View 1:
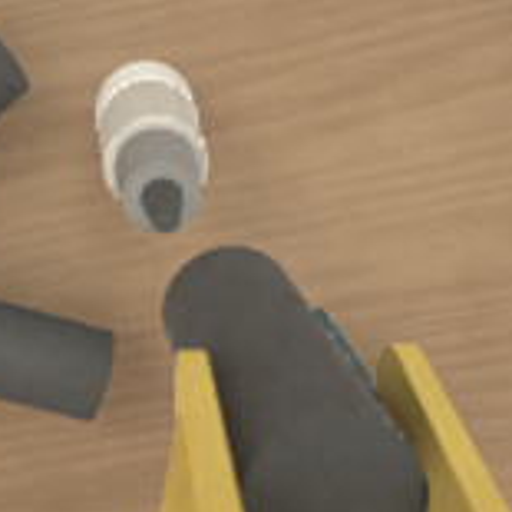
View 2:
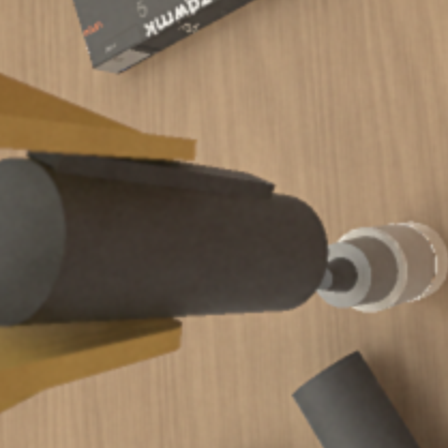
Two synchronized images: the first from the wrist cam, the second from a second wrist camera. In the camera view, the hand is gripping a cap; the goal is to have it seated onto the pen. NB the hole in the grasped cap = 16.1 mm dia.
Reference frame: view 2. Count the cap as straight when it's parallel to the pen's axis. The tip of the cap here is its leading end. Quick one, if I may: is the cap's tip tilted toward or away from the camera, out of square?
Toward
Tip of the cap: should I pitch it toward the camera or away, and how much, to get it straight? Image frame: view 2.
Away, 6°
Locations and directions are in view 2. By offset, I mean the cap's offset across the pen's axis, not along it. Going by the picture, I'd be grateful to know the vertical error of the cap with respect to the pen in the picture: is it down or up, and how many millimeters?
Up, 5.9 mm
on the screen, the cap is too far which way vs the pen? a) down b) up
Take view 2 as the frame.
b
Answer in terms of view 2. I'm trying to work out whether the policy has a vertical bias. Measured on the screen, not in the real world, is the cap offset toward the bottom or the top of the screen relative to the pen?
Top
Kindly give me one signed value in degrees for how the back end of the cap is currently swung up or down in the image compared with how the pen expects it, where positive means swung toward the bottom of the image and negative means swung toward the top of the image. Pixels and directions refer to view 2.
-6°
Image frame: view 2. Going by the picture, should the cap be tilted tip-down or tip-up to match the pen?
tip-up
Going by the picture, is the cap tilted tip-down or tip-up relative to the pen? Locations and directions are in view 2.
tip-down
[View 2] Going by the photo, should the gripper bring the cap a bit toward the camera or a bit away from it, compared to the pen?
A bit away from the camera, 4.7 mm.
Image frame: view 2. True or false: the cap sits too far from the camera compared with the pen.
False
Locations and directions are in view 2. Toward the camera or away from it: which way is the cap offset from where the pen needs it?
Toward
